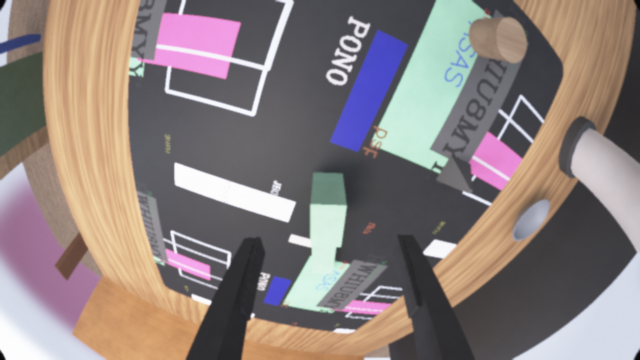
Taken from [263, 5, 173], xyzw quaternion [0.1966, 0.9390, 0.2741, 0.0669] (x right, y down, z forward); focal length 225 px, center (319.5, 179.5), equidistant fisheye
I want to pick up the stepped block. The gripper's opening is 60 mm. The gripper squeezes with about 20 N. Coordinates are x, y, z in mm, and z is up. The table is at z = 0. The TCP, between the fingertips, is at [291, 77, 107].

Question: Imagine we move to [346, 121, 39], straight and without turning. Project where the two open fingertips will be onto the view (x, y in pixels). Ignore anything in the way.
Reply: [255, 231] and [323, 231]

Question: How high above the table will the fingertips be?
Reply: 39 mm

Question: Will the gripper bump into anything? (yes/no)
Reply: yes
